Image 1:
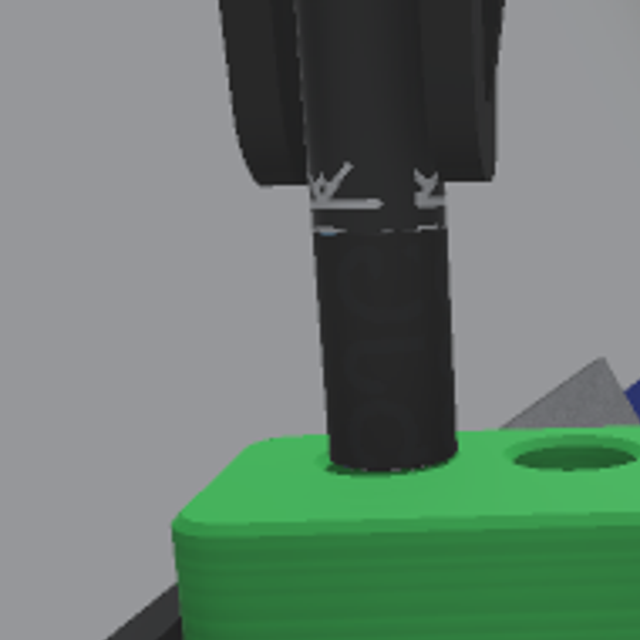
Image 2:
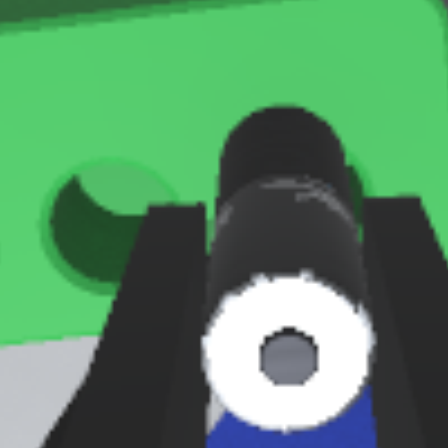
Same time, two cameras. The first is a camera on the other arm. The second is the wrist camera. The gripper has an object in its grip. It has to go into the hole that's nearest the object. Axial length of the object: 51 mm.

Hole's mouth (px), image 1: [387, 457]
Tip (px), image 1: [394, 456]
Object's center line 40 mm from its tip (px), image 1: [371, 84]
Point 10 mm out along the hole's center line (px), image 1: [382, 373]
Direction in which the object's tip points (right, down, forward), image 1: [0.02, 0.97, 0.24]
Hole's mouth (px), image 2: [302, 204]
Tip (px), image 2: [282, 164]
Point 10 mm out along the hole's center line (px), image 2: [304, 235]
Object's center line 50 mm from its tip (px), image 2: [288, 354]
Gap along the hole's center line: 1.5 mm
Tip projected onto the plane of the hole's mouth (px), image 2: [282, 160]
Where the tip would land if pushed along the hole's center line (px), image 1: [395, 469]
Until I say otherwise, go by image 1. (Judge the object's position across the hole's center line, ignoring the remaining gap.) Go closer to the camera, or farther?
Farther.
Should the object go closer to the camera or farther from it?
Farther
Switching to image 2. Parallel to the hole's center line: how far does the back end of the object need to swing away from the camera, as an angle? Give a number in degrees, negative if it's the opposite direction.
0
